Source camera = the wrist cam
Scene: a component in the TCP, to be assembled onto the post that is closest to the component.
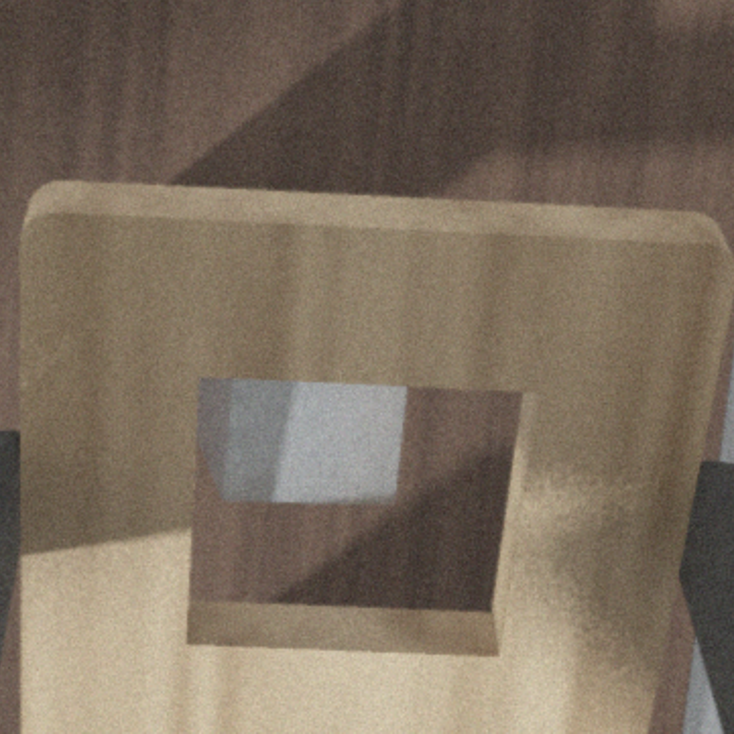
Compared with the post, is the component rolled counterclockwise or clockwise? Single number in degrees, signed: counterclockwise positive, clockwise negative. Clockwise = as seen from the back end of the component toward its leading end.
3
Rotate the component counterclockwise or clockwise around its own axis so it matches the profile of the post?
clockwise
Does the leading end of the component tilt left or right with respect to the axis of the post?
right
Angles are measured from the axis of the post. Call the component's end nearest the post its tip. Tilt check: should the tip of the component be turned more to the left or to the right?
left
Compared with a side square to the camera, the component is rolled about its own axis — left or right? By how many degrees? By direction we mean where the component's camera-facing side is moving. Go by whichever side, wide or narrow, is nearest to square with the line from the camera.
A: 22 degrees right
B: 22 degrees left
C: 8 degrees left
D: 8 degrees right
D
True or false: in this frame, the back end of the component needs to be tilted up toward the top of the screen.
True
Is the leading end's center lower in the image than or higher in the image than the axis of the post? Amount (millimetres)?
lower, 1.3 mm
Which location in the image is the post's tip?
(317, 418)
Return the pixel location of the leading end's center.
(352, 481)
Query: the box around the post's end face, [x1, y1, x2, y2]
[222, 327, 412, 505]
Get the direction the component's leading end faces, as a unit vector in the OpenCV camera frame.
[-0.01, -0.43, 0.90]
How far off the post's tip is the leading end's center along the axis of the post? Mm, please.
12.0 mm
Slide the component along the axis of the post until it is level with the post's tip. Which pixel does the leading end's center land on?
(321, 432)
